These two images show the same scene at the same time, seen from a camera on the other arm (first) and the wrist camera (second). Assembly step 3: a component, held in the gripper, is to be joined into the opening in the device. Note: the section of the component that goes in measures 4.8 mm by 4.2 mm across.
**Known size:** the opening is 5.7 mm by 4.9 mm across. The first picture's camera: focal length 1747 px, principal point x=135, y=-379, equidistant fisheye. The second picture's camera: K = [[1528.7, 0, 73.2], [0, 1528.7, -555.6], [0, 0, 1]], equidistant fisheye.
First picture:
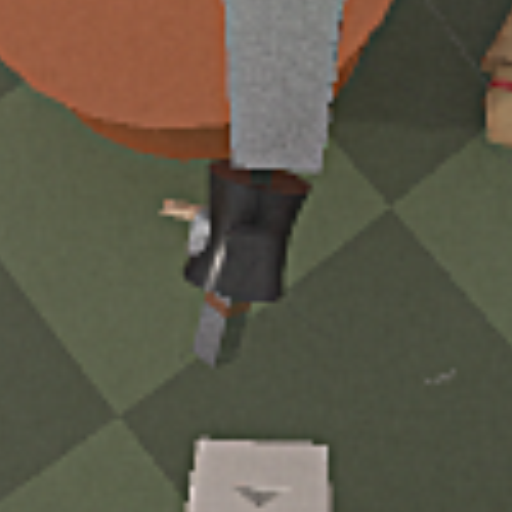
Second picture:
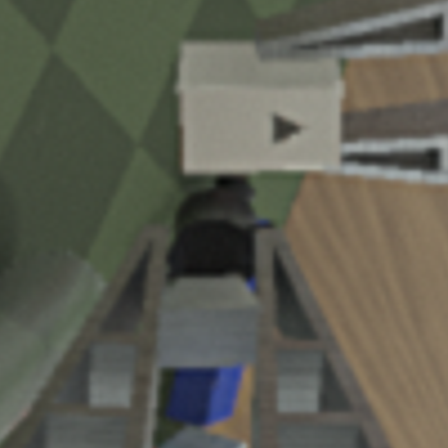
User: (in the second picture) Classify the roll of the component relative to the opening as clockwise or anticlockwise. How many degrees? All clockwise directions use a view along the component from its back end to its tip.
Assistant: Can't tell exactly from this view: probably between 19° clockwise and 12° anticlockwise. I'd look again from closer, or from another side.
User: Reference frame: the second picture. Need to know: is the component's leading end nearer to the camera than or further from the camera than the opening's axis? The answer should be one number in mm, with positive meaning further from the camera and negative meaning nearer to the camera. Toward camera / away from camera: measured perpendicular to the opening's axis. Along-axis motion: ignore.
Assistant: 5.8
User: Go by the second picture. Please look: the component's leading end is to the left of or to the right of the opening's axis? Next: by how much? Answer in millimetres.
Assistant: 9.0 mm left
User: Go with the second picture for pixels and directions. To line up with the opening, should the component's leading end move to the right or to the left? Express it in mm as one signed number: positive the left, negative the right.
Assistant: -9.0
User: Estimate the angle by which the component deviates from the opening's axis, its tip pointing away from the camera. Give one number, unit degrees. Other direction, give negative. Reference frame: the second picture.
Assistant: 10
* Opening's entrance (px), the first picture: x=259, y=492
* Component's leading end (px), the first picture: x=213, y=359
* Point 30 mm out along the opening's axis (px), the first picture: x=275, y=219
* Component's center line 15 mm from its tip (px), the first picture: x=246, y=230
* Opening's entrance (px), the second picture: x=281, y=129
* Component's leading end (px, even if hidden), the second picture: x=216, y=204
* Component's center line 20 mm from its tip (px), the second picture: x=213, y=255
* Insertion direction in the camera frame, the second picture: [0.11, -0.03, 0.99]
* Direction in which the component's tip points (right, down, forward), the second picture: [0.11, 0.15, 0.98]
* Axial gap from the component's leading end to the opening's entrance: 11.4 mm
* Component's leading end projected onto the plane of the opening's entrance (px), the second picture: x=218, y=165
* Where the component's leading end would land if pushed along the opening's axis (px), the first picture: x=208, y=456
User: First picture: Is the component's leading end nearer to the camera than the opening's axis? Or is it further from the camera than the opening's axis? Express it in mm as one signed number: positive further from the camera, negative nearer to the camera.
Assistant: 9.2
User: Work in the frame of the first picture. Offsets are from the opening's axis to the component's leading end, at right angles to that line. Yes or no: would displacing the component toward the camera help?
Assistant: Yes
